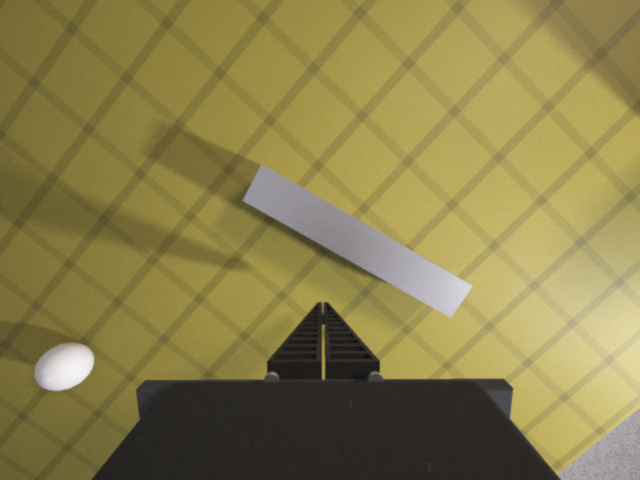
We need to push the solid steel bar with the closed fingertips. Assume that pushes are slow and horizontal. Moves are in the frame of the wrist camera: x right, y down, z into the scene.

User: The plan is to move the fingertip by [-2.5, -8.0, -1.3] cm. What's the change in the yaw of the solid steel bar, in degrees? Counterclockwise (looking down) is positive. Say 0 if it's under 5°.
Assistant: -18

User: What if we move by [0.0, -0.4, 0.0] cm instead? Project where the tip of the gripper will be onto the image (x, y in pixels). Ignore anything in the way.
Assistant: [322, 299]

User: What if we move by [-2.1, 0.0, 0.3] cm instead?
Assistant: [289, 305]

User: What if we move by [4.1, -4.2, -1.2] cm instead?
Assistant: [393, 240]

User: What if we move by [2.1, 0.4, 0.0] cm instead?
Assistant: [356, 312]
